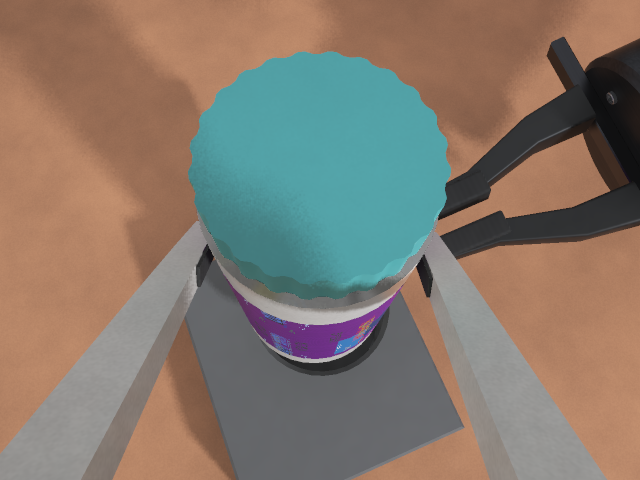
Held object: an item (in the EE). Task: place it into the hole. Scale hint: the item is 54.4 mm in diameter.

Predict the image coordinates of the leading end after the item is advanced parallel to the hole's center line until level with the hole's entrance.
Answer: (313, 305)
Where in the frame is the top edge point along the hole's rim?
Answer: (320, 244)
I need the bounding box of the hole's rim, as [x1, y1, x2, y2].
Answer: [256, 244, 384, 370]
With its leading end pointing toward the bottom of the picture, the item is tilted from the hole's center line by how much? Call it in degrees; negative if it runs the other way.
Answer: 0
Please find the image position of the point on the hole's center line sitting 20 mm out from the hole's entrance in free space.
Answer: (322, 293)
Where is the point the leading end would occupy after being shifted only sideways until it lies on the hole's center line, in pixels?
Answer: (322, 294)
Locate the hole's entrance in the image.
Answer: (320, 305)
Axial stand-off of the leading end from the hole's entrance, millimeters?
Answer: Hard to tell when looking along the axis: roughly 16 to 40 mm. A look from the side would settle it.
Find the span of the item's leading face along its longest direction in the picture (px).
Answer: 126
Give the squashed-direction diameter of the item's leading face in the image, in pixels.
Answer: 122
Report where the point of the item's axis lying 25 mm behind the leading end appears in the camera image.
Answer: (314, 277)
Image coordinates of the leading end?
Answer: (313, 294)
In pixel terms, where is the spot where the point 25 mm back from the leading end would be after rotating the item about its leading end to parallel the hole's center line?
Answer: (314, 277)
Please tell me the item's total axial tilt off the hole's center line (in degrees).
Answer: 0
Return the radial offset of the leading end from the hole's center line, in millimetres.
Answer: 3
